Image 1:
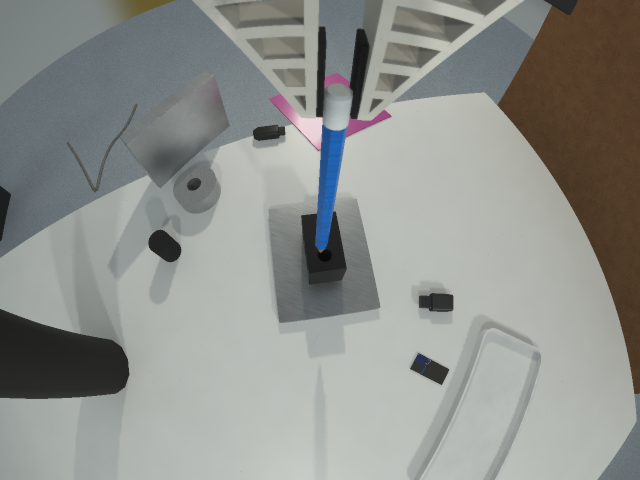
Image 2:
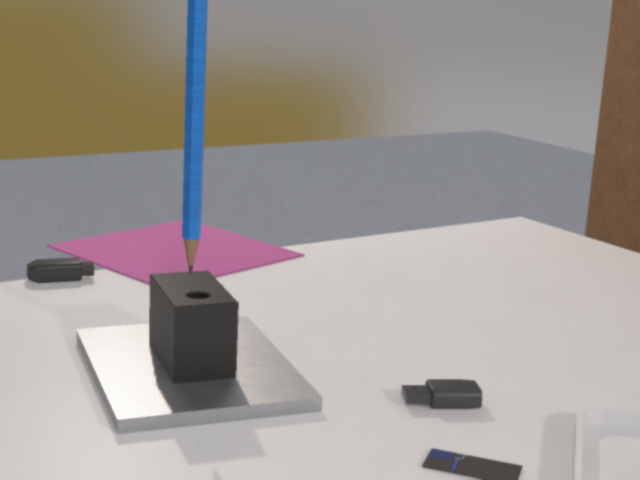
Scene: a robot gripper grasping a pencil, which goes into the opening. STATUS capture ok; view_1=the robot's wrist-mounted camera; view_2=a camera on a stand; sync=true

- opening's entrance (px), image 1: (324, 254)
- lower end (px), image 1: (320, 252)
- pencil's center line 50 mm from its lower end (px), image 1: (323, 225)
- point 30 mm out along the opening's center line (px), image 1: (327, 241)
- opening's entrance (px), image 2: (198, 295)
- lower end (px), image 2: (190, 273)
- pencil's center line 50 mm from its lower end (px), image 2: (193, 169)
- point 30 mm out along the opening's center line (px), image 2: (199, 233)
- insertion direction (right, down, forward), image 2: [-0.05, 0.97, 0.25]
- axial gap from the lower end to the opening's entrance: 11.1 mm
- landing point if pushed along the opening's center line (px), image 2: (190, 296)
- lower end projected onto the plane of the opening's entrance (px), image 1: (319, 257)
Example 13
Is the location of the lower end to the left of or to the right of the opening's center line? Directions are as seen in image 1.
left
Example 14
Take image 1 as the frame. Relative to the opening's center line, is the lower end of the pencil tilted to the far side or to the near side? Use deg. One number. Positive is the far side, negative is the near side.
1
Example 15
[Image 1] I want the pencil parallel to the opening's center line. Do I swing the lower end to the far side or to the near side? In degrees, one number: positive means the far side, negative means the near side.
-1
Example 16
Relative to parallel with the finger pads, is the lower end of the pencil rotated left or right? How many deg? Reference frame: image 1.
0°
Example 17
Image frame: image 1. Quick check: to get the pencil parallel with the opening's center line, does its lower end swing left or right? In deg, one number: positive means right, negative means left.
0
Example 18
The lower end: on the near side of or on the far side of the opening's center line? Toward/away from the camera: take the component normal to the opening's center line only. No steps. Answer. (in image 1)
near side
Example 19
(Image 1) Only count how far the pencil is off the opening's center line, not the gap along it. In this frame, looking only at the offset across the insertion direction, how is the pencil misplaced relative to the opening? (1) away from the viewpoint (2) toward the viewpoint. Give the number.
2
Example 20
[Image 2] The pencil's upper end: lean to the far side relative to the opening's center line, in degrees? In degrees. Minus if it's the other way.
-1
